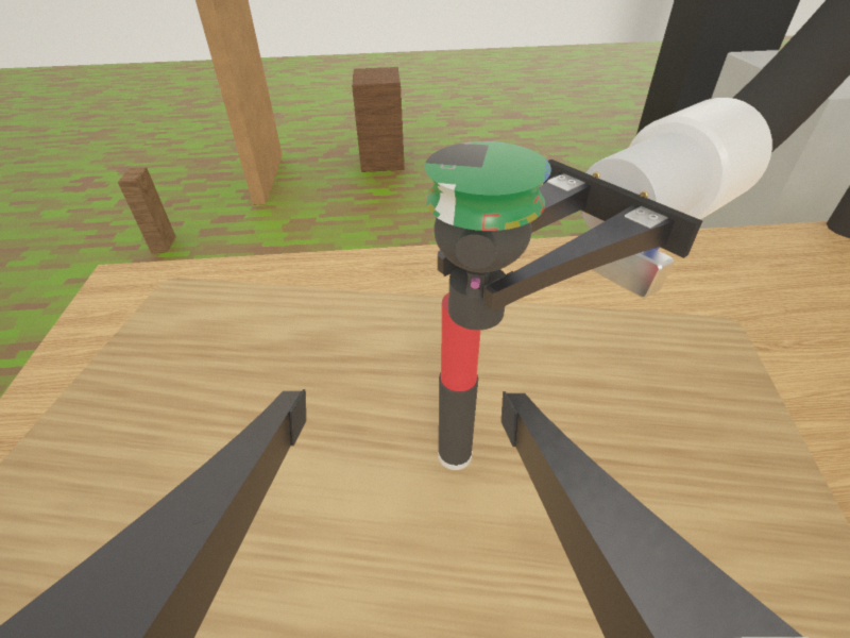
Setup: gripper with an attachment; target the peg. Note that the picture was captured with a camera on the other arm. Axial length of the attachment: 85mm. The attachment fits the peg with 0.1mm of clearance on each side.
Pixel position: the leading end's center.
(476, 311)

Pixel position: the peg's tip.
(462, 302)

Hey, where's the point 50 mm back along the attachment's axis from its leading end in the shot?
(481, 234)

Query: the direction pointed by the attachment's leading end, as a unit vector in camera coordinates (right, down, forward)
[0.02, 0.74, 0.67]

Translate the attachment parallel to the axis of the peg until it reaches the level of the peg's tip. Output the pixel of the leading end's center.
(476, 312)

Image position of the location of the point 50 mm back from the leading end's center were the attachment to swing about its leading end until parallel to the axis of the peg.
(481, 234)

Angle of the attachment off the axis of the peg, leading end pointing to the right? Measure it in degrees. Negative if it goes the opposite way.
0.0

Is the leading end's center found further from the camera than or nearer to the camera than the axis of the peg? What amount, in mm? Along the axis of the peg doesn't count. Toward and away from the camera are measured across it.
Nearer, 7.8 mm

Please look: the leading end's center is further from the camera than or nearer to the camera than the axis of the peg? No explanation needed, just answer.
Nearer

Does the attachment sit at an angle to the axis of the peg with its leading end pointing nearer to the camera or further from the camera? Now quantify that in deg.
0.0°
